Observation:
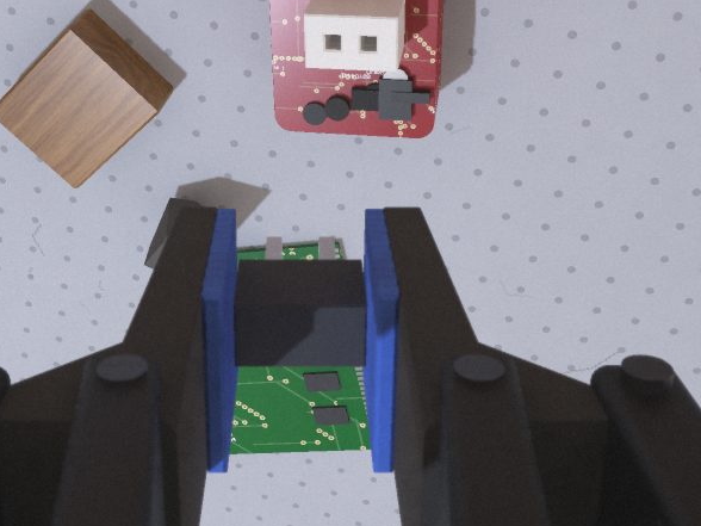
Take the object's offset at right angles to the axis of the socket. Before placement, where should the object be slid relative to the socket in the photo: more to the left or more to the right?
It should be slid more to the left.

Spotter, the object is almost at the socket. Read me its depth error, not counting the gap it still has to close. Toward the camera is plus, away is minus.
+2.1 mm

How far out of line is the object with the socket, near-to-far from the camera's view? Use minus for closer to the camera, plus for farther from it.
-2.1 mm

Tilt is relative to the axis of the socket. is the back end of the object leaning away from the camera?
no

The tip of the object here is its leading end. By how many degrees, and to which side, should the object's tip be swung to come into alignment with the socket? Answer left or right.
7 degrees, right
